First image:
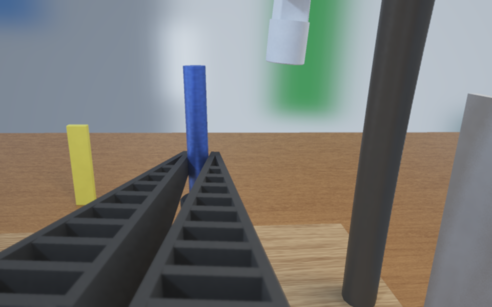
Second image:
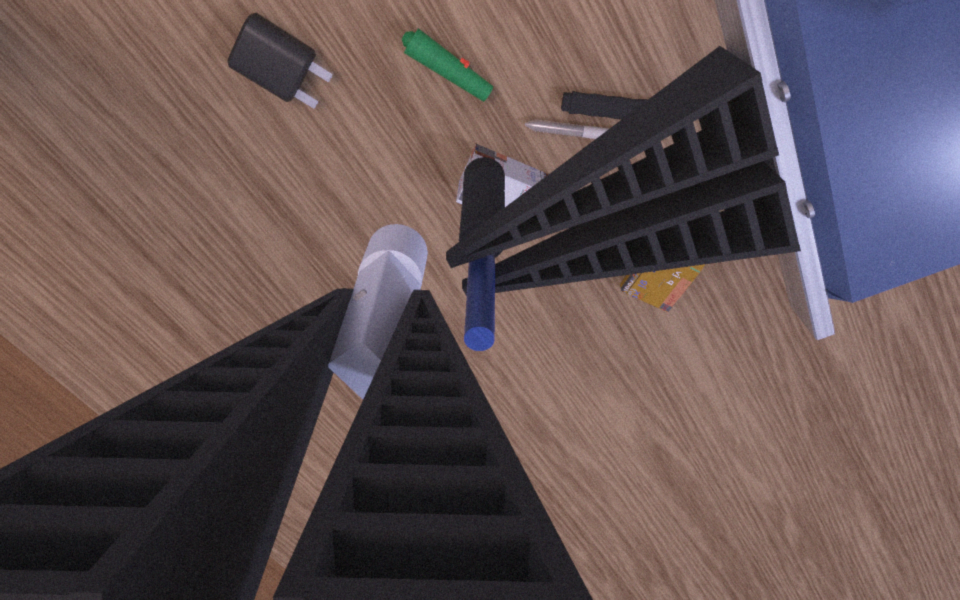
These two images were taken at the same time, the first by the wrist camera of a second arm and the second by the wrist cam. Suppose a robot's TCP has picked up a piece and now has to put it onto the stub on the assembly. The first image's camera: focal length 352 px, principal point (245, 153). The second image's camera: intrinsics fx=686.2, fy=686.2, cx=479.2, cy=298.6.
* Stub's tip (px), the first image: (194, 65)
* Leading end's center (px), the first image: (284, 62)
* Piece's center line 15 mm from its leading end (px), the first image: (290, 16)
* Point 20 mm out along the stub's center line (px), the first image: (191, 0)
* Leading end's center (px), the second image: (398, 251)
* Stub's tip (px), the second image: (479, 339)
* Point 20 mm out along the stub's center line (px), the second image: (477, 394)
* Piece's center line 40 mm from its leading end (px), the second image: (369, 349)
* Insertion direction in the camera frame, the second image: [0.02, -0.57, 0.82]
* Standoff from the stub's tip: 0.7 mm
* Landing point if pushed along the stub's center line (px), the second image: (398, 249)
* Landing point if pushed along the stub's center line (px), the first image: (284, 64)
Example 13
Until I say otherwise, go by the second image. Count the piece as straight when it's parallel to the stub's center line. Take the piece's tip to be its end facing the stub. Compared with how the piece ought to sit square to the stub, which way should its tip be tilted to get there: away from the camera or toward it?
Toward it
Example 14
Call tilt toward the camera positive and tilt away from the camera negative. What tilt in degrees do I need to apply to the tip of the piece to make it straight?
+5°
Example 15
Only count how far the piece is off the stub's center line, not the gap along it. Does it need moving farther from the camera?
Yes.
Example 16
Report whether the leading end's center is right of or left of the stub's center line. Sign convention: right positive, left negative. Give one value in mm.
-21.4
